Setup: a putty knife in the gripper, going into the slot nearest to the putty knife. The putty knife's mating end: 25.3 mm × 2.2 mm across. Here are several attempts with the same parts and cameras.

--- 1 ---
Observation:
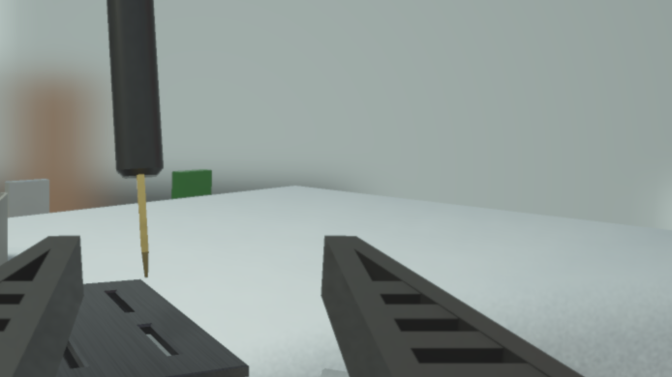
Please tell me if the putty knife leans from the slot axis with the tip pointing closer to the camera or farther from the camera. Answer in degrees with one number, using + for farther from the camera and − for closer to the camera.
-9
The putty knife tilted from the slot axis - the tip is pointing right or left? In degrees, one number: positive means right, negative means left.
4
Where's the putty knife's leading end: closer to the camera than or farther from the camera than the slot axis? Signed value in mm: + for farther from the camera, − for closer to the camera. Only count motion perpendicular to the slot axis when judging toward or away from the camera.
6.2
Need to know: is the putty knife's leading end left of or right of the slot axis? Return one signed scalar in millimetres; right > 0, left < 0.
-4.3
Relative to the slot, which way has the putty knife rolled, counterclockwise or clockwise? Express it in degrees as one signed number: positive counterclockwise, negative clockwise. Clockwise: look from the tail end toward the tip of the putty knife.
-17
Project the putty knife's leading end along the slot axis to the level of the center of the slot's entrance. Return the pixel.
(145, 331)

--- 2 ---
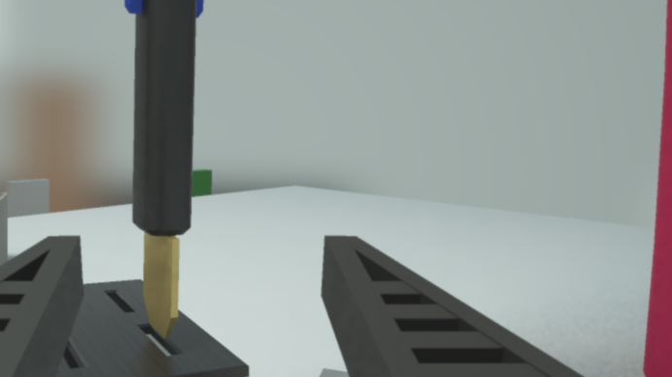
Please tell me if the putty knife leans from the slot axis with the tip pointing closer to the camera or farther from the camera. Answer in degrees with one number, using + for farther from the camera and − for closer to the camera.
0
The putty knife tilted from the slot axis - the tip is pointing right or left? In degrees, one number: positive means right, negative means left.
0
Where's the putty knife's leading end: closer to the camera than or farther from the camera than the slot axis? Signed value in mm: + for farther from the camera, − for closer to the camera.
0.0
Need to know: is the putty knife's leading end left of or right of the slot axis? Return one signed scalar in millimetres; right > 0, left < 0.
0.0
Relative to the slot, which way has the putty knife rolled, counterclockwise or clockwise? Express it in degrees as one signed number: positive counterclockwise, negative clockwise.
0
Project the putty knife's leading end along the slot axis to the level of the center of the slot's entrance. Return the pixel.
(158, 338)

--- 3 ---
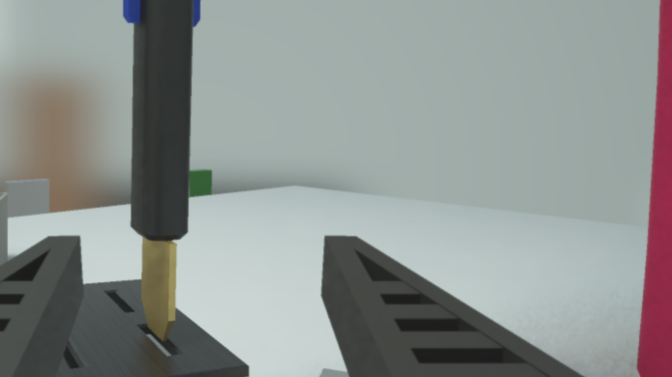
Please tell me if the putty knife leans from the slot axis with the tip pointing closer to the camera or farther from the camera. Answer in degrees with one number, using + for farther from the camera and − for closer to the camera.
0
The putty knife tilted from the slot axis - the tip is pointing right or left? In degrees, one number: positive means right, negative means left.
0
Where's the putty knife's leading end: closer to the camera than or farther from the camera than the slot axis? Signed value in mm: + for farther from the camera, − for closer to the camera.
3.8
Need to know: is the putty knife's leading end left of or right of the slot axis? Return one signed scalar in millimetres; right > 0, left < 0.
-0.7
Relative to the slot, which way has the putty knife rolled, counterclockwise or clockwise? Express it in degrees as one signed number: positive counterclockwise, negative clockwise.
0
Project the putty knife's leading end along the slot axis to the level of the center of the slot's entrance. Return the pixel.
(156, 334)

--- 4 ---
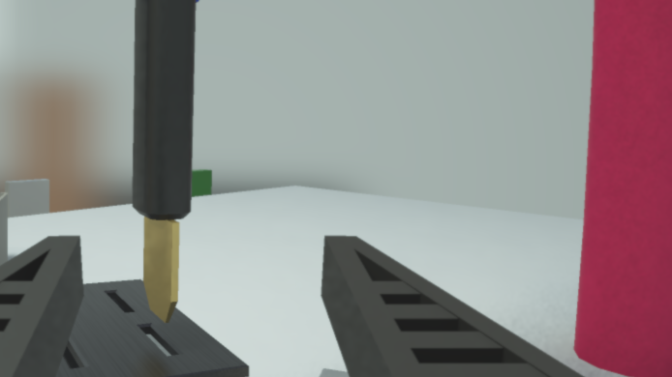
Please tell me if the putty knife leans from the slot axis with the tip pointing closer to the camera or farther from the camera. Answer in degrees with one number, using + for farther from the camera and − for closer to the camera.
0
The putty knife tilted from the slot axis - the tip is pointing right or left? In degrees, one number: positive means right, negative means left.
0
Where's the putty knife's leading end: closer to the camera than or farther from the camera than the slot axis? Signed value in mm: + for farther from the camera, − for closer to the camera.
0.0
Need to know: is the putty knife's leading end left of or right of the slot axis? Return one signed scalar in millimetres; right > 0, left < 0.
-0.1
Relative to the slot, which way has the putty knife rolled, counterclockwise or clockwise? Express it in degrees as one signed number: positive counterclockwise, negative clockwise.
0
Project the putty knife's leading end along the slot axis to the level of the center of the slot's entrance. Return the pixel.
(158, 338)

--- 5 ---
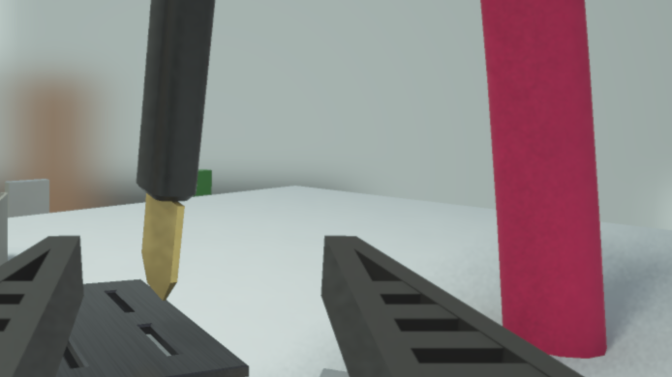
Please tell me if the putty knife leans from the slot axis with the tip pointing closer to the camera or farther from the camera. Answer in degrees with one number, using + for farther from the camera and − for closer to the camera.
7
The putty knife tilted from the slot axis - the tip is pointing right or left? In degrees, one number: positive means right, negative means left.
-4
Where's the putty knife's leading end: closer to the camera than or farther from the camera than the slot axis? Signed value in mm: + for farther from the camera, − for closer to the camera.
2.8
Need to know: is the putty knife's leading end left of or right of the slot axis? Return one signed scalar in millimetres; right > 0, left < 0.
-1.1
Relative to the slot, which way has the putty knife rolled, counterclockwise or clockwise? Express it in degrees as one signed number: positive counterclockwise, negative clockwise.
1
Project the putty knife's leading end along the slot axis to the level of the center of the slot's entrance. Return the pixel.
(155, 335)

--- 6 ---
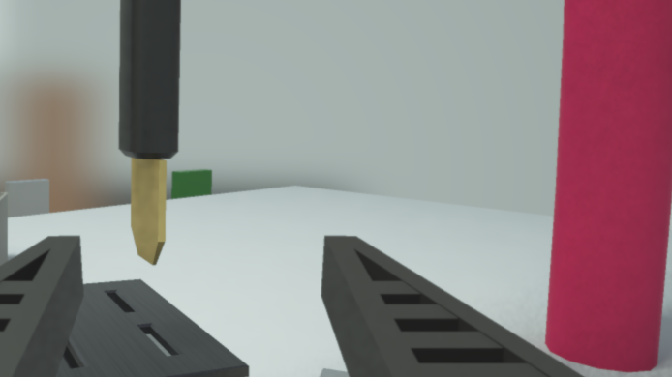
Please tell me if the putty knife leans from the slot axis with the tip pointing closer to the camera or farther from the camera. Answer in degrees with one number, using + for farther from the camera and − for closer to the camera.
0
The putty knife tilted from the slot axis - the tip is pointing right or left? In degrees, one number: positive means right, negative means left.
0
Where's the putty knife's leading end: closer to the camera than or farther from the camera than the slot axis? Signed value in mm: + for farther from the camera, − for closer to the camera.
-1.4
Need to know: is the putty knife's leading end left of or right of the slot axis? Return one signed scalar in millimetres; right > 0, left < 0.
-4.1
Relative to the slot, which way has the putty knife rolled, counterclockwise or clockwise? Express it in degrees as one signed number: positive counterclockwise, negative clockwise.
0
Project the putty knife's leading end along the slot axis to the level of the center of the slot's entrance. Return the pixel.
(145, 339)

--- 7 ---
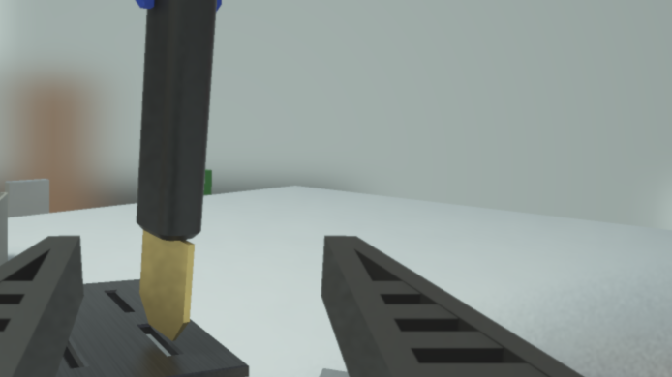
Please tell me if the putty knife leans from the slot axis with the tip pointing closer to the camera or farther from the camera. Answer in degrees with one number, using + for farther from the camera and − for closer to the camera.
5
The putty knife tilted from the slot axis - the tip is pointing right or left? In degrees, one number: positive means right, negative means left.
-2
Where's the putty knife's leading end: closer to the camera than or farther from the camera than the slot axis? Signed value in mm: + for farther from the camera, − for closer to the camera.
-2.6
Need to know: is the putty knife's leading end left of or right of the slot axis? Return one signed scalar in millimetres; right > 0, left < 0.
0.9
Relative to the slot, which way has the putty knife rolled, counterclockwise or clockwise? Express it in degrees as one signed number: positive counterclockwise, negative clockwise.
11
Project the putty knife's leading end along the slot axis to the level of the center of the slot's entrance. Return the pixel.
(161, 341)

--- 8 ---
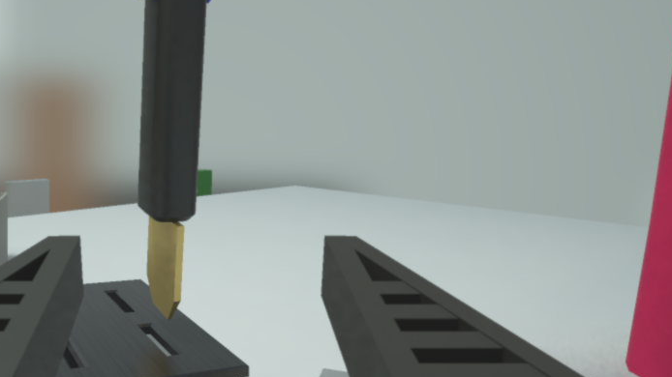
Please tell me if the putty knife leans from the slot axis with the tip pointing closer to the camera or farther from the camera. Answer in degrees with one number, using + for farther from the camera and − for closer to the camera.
5
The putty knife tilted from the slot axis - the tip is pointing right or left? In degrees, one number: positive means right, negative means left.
-1
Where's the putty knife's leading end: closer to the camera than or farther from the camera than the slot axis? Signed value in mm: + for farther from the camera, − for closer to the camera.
5.9
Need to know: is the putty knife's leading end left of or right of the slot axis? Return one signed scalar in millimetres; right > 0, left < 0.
0.7
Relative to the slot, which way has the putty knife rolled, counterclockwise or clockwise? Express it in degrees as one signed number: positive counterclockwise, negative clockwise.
0
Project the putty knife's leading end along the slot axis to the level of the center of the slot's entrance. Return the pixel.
(161, 331)
